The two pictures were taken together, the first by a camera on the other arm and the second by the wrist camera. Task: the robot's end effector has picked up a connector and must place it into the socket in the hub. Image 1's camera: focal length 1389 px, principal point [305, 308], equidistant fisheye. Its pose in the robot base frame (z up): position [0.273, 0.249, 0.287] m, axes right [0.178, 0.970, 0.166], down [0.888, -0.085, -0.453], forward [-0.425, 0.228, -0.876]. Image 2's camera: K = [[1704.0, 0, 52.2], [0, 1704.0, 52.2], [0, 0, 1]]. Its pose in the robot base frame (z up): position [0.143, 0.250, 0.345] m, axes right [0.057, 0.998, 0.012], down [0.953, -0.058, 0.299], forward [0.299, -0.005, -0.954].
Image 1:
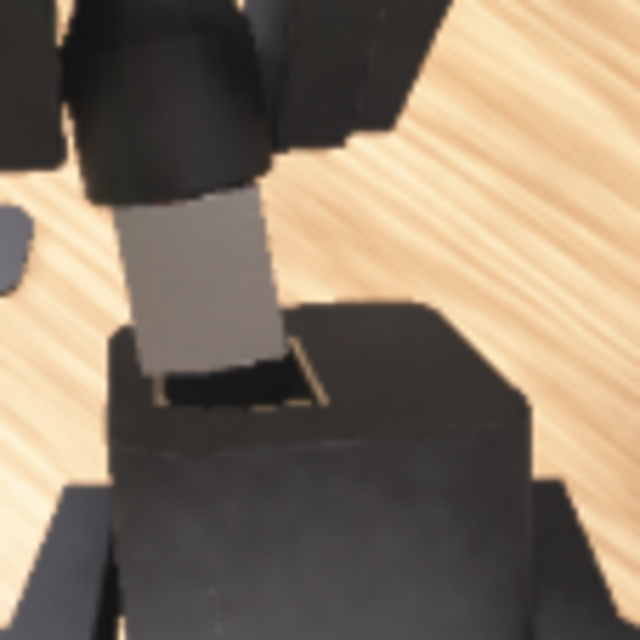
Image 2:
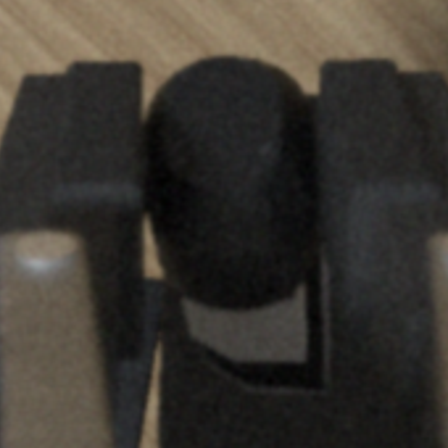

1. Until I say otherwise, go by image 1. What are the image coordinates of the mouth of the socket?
[233, 376]

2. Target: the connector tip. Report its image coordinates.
[208, 342]

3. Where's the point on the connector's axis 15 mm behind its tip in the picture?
[177, 175]

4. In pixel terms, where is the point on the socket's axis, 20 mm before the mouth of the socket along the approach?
[219, 147]

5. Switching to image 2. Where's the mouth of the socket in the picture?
[264, 301]

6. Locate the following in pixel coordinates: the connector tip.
[247, 277]

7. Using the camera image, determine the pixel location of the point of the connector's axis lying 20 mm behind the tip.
[233, 187]

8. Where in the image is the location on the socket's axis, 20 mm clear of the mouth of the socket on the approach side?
[274, 213]

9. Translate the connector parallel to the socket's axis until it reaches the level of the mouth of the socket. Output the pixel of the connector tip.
[246, 289]

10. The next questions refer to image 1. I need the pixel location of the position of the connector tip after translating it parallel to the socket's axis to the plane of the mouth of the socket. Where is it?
[210, 373]

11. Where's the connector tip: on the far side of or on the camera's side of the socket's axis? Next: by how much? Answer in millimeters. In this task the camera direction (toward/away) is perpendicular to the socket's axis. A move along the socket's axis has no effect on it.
1.2 mm to the far side

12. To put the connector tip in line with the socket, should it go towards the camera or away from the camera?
towards

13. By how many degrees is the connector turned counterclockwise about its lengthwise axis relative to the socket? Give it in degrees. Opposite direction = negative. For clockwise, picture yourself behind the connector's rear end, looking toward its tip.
0

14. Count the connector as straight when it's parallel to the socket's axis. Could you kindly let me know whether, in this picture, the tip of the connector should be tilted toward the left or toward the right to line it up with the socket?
The tip should be tilted toward the left.

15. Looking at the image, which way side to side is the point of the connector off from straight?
Right

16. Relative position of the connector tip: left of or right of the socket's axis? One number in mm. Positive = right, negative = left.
-2.0

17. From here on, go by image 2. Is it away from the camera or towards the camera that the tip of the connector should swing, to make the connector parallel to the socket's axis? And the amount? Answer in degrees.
1° towards
